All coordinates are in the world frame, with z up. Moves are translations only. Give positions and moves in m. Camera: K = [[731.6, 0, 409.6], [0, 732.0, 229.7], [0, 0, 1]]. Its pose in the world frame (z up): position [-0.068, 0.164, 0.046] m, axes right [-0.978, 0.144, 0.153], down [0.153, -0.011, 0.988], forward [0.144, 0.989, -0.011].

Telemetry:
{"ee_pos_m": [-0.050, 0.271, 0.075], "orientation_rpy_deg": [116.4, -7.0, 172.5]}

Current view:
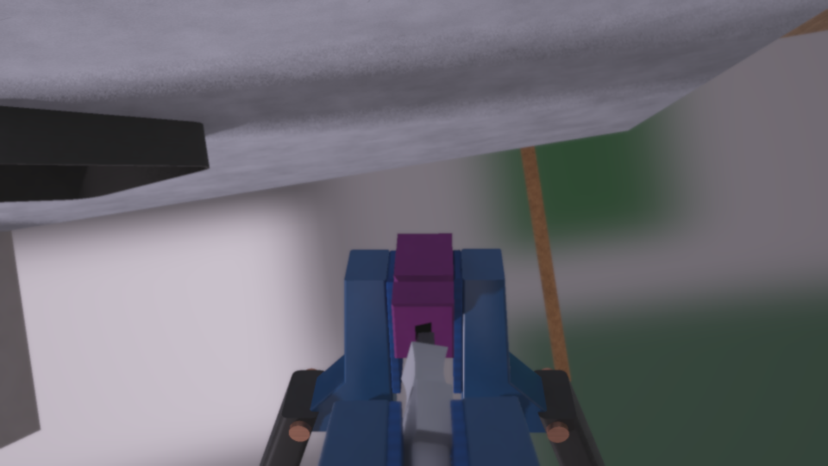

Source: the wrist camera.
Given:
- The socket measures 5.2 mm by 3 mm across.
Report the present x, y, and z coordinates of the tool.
[-0.050, 0.271, 0.075]
